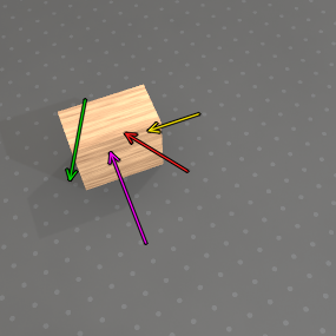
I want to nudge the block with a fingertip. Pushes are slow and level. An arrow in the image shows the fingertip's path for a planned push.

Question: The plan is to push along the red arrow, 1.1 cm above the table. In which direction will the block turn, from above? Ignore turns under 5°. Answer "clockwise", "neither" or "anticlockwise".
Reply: anticlockwise
